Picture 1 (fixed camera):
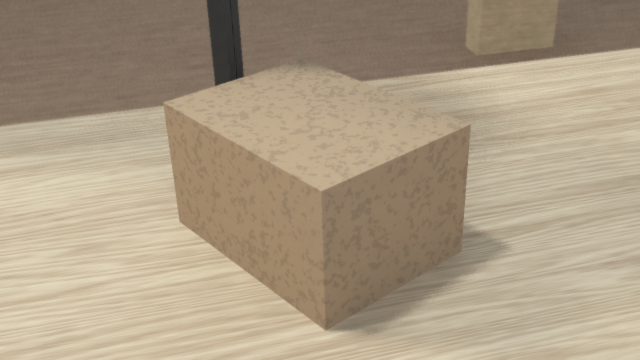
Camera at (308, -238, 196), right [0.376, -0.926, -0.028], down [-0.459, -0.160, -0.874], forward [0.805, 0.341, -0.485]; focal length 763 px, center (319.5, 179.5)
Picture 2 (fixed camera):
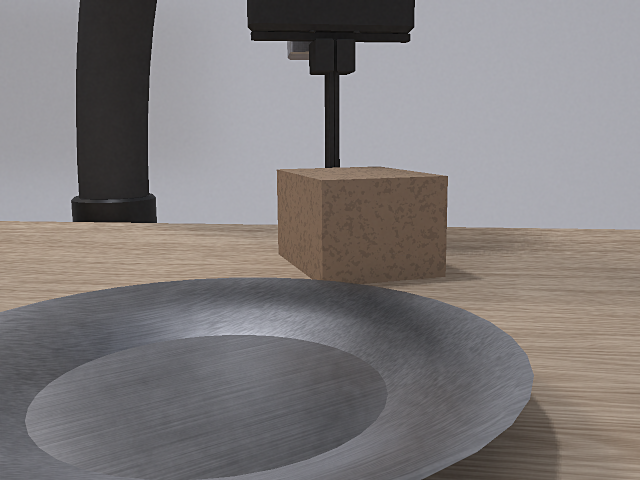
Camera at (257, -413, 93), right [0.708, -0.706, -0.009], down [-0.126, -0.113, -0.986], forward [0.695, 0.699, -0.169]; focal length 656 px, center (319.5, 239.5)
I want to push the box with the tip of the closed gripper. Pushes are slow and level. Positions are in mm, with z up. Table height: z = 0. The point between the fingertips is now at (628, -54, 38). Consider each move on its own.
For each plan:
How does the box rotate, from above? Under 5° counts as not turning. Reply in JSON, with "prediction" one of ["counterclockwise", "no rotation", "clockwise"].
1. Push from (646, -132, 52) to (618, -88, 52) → {"prediction": "counterclockwise"}
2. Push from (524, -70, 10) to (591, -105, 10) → {"prediction": "clockwise"}
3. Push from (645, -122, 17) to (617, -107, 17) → {"prediction": "counterclockwise"}
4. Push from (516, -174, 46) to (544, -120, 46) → {"prediction": "clockwise"}
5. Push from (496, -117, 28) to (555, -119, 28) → {"prediction": "no rotation"}
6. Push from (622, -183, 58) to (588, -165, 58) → {"prediction": "clockwise"}
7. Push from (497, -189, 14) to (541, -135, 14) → {"prediction": "clockwise"}
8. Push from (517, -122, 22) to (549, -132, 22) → {"prediction": "counterclockwise"}
